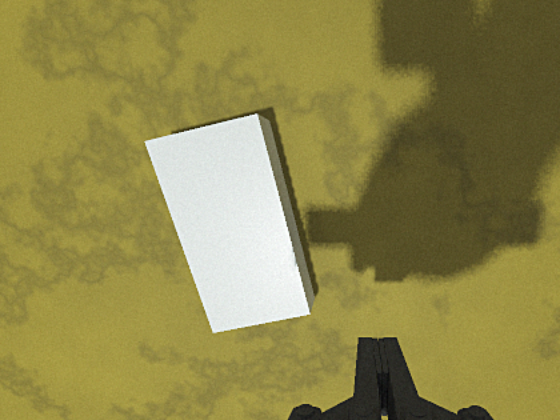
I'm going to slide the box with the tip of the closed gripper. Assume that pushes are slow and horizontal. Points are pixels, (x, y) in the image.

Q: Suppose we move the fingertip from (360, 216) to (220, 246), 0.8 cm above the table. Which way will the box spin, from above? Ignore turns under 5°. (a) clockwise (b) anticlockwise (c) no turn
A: a
